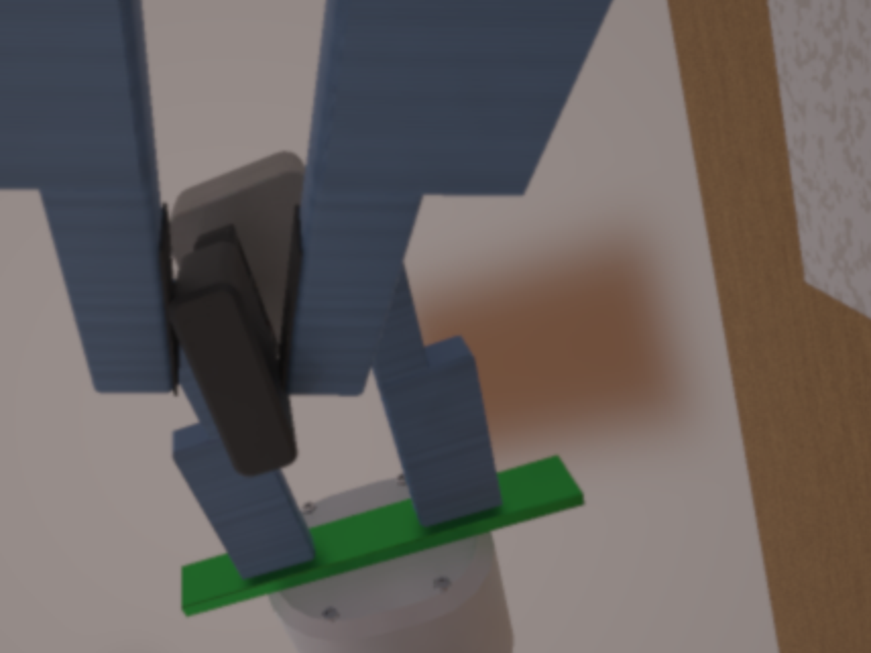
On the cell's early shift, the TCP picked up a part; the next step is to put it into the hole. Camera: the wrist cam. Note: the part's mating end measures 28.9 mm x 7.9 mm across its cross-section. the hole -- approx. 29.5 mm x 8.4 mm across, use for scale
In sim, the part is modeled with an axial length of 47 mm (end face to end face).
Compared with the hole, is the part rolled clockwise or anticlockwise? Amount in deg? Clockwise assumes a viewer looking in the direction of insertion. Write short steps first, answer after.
Across its tip, its midline runs from (219, 293) to (254, 281)
Matched to the hole, that would run from (219, 294) to (254, 281)
So it's rolled about 1° clockwise
=> Clockwise, 1°
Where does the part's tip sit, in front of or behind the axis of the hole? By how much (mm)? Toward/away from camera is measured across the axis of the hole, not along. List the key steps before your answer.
Tip at (236, 287), hole at (241, 301)
Gap along the axis ≈ 0.2 mm
Pushed straight in, it lands at (236, 287)
Its miss has a component of 14.1 px toward the viewer
Scale that way ≈ 4.53 px/mm
Offset = 14.1 / 4.53 = 3.1 mm
=> In front, 3.1 mm
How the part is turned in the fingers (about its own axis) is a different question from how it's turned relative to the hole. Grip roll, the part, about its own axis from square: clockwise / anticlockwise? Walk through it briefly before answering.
Across its tip, its midline runs from (219, 293) to (254, 281)
Square in the fingers, that would run from (218, 287) to (255, 288)
So it's rolled about 21° anticlockwise
=> Anticlockwise
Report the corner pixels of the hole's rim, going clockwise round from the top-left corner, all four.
(196, 244), (235, 229), (282, 354), (246, 366)
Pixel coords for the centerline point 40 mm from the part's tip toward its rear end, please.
(236, 369)
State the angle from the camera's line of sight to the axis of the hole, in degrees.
20°
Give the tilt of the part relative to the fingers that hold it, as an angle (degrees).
62°
